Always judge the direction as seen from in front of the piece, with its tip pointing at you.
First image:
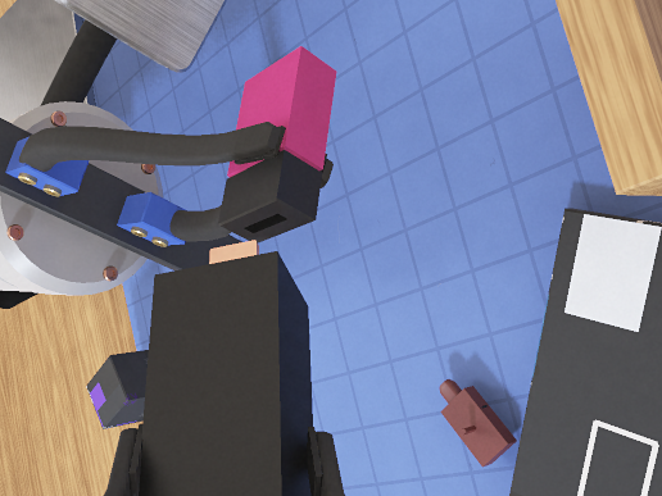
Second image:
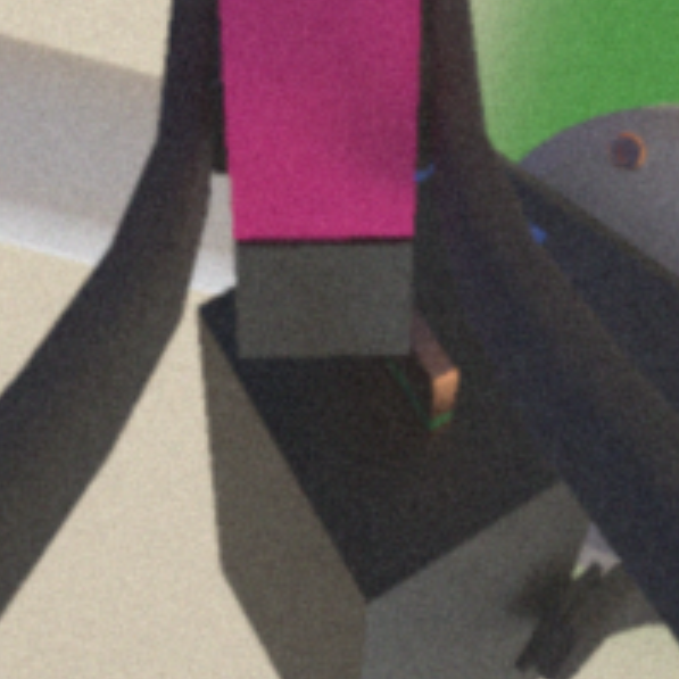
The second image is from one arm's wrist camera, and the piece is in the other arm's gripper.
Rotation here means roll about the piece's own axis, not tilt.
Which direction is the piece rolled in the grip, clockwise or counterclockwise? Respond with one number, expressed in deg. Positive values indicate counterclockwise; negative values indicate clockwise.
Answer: -21.1

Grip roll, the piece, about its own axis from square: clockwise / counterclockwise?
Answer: Clockwise
